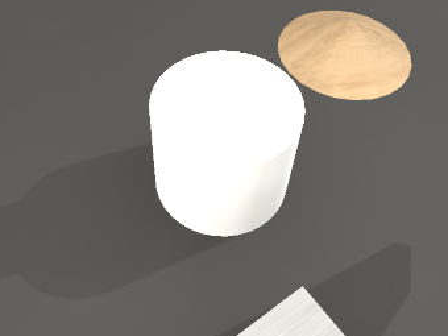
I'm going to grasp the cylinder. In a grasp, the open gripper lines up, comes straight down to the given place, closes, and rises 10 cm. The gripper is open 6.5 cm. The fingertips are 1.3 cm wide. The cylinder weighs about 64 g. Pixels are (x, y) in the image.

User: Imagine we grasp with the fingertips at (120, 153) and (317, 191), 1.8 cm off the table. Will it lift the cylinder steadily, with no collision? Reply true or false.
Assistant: true
